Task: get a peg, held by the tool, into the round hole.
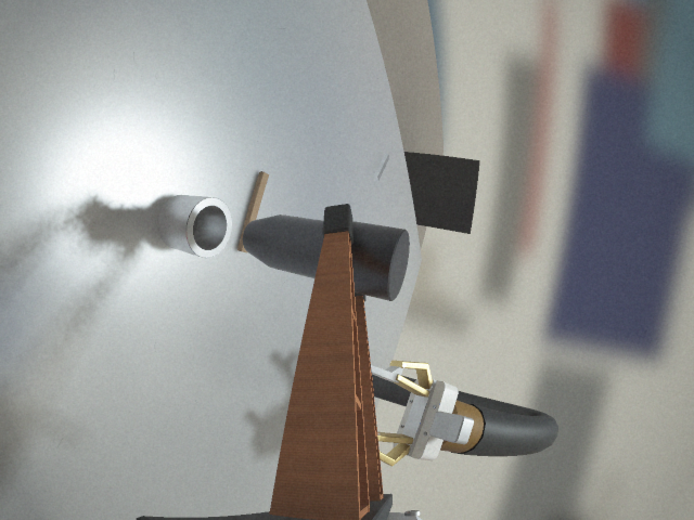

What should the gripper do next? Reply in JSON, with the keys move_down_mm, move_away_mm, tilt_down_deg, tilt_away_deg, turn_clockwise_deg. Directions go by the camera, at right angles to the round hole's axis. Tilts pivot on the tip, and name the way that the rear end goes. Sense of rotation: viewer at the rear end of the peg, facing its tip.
{"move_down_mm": -0.1, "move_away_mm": 0.1, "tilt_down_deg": 0, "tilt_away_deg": 0, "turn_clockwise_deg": 0}

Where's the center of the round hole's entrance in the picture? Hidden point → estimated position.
(210, 227)

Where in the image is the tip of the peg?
(254, 236)

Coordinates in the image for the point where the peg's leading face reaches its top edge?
(257, 220)

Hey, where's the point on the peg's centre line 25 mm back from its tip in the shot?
(293, 244)

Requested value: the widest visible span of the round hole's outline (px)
45 px

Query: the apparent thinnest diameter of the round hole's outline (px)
33 px

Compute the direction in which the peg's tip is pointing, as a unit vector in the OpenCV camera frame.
[-0.90, -0.19, 0.38]

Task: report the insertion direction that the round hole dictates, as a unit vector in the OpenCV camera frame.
[-0.90, -0.19, 0.38]

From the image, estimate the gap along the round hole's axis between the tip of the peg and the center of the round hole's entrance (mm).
35.8 mm

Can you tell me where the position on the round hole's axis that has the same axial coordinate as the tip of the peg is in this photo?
(254, 236)

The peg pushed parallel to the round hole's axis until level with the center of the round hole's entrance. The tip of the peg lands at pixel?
(210, 228)

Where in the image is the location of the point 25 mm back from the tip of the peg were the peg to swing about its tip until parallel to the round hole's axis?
(293, 244)
